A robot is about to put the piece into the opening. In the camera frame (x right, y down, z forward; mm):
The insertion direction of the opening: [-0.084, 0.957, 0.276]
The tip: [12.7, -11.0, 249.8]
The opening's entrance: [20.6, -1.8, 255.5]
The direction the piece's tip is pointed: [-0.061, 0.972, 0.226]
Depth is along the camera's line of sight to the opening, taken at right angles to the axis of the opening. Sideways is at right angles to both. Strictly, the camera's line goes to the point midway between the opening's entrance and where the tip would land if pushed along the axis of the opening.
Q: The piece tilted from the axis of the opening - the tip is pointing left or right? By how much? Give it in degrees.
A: right, 2°

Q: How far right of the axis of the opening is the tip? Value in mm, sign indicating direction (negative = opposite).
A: -8.5

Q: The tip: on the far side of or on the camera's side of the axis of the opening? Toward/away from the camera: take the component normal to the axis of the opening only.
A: camera's side

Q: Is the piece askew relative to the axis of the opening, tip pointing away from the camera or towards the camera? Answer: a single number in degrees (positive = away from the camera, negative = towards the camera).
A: -3
